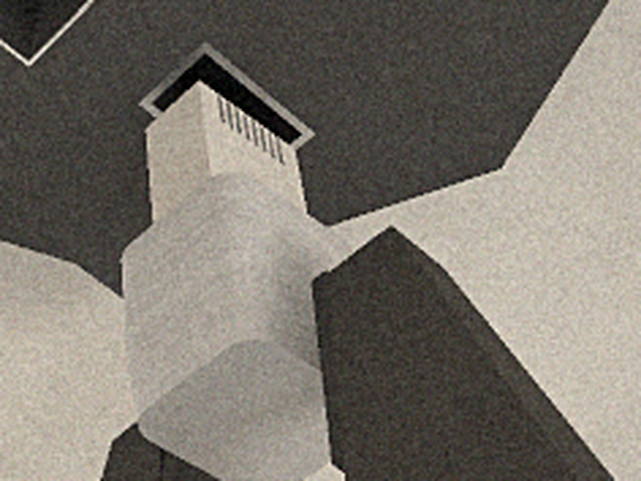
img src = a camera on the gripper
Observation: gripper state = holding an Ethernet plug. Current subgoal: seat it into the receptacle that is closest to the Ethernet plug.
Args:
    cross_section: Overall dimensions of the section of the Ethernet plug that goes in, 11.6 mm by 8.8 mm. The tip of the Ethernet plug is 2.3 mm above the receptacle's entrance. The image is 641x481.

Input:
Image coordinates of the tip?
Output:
(220, 137)
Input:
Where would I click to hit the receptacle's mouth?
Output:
(226, 118)
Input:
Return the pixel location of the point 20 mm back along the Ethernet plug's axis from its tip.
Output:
(242, 299)
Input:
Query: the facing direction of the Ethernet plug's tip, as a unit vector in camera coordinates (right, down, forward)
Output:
[0.01, -0.72, 0.70]
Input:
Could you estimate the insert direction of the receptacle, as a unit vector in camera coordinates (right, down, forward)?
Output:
[0.11, -0.64, 0.76]
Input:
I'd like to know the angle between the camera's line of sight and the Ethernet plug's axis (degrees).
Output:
39
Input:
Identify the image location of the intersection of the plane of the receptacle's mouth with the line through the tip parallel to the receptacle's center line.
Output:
(220, 123)
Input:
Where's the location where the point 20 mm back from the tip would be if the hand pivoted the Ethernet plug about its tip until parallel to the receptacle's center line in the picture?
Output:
(218, 280)
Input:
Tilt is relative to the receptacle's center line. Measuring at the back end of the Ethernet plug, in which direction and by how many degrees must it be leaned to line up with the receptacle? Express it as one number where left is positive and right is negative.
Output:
+5°
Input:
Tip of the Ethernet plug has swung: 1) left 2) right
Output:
1
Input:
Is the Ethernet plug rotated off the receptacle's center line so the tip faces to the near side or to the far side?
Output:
Near side
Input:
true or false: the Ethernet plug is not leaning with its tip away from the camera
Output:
true
